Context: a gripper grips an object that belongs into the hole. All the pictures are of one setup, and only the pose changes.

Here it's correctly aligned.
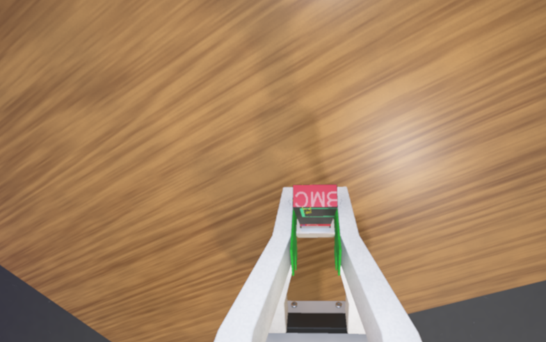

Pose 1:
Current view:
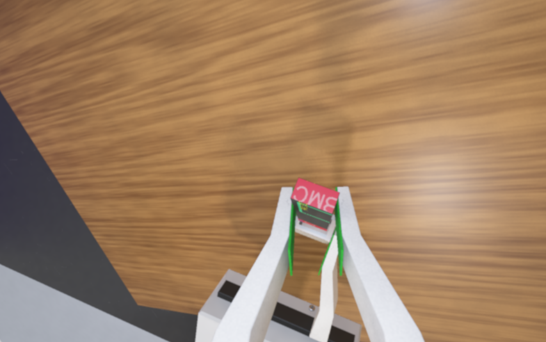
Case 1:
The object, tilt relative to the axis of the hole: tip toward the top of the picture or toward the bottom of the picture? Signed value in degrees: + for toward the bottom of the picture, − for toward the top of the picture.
0
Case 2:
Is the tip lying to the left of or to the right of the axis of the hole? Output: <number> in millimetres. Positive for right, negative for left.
-0.1
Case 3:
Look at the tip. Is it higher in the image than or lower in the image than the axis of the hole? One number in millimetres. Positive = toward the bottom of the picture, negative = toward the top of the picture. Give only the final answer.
-0.2
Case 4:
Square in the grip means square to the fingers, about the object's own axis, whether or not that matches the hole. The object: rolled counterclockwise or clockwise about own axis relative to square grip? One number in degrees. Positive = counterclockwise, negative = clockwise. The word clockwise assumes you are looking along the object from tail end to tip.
-21
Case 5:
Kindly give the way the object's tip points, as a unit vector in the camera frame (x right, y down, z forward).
[0.05, 0.28, 0.96]

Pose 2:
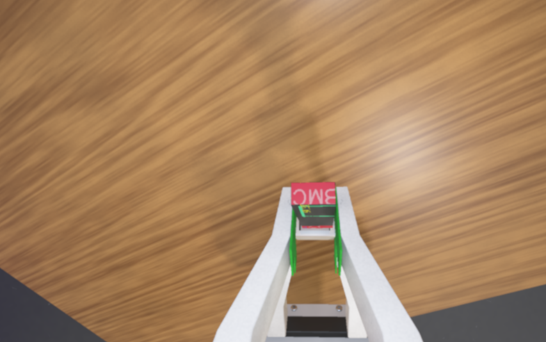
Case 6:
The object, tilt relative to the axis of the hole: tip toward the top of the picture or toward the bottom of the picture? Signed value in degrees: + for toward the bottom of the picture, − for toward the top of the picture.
2
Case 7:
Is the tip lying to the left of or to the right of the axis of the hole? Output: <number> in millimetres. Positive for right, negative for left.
1.7
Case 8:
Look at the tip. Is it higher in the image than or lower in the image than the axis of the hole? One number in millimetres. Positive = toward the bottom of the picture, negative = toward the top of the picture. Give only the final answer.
-0.3
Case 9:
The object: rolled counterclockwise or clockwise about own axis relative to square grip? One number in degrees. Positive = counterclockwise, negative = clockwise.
0
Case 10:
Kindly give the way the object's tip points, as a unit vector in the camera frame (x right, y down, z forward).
[0.08, 0.31, 0.95]
